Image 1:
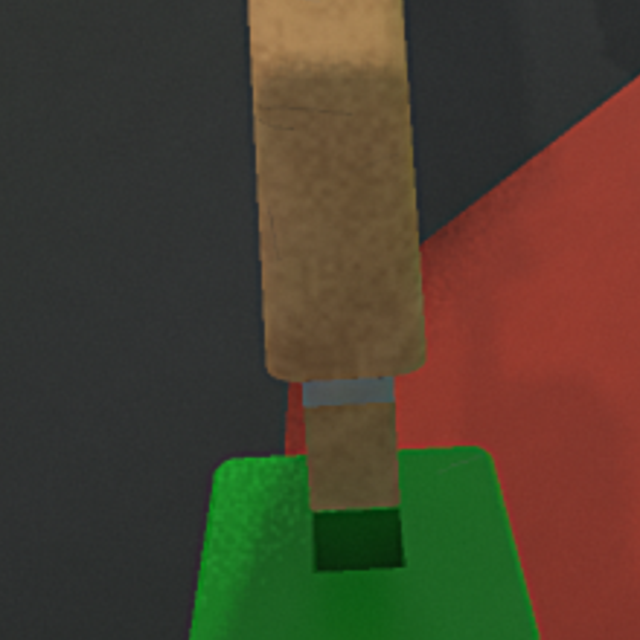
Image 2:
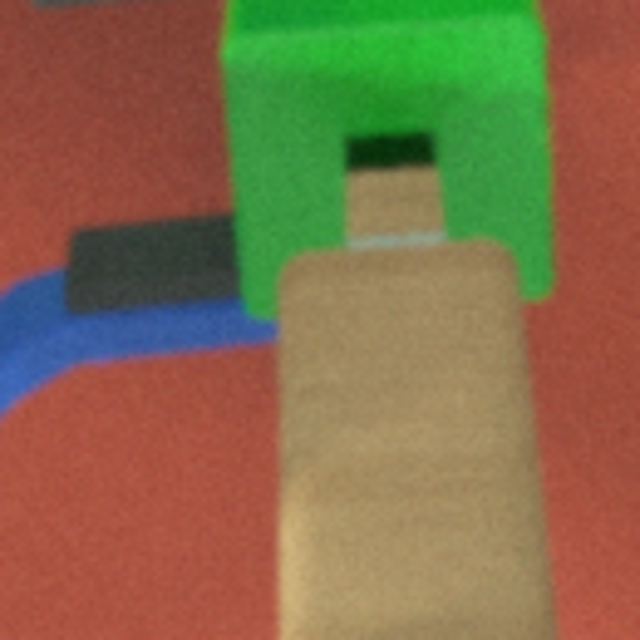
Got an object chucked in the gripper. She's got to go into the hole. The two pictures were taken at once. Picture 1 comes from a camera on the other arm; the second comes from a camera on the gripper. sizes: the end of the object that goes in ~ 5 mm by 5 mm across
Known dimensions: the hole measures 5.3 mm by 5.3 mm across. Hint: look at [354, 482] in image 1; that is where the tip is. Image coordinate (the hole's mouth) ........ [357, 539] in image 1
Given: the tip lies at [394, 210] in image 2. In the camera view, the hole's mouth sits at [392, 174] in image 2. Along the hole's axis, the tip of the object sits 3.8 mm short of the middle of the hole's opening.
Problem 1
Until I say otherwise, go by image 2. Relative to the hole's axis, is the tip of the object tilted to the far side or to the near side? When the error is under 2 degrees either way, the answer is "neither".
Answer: neither
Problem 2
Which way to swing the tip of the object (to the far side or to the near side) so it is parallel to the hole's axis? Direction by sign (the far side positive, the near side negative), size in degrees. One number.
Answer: -0.2
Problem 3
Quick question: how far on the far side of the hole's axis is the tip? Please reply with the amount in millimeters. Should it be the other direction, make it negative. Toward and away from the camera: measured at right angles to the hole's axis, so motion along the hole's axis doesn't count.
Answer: 0
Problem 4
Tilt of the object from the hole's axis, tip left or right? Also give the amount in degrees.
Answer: Right, 0.2 degrees
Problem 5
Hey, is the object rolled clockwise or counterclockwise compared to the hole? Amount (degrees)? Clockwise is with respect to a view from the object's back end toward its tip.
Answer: 0.0 degrees
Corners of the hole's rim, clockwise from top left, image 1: [313, 513], [399, 508], [406, 567], [312, 572]
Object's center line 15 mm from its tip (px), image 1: [339, 242]
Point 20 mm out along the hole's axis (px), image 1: [340, 221]
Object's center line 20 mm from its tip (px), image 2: [408, 452]
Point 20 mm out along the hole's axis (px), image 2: [407, 400]
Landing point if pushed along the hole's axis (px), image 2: [392, 173]
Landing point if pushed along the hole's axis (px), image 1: [357, 539]
